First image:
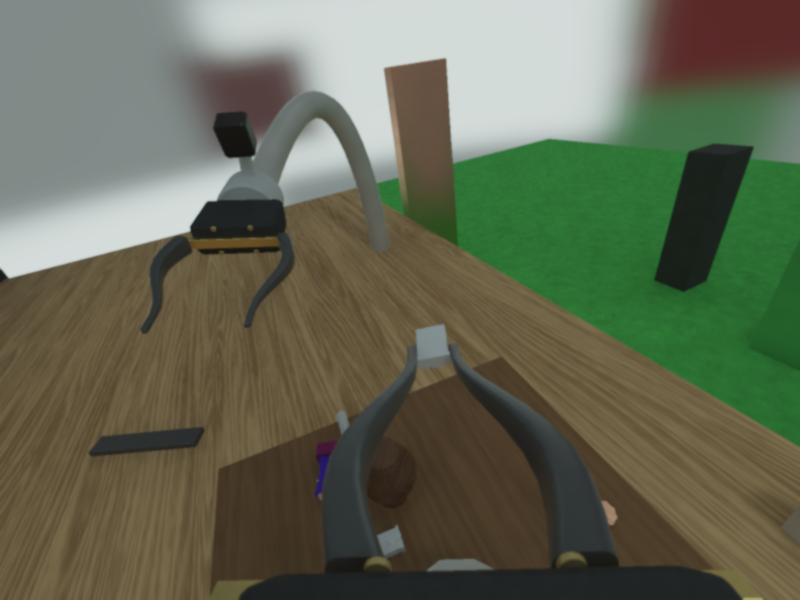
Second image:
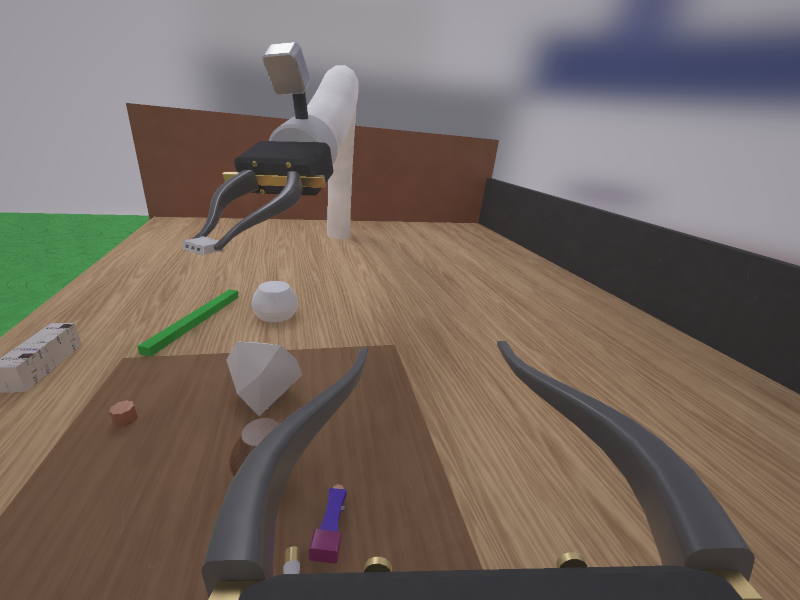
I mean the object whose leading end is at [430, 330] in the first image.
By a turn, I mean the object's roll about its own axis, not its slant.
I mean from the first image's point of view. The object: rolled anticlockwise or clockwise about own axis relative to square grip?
anticlockwise
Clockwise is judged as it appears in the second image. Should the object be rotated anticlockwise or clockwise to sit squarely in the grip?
anticlockwise
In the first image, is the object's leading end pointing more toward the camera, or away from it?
away
